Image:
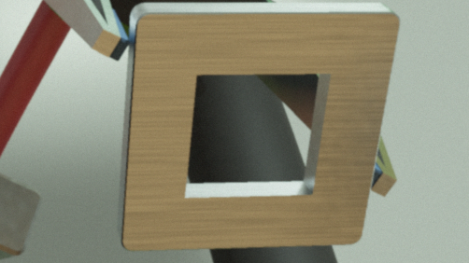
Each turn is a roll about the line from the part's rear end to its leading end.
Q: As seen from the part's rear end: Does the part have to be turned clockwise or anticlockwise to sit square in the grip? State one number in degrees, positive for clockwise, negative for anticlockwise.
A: -28
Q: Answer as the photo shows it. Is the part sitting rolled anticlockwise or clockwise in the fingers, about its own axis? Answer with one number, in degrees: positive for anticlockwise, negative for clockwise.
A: 28
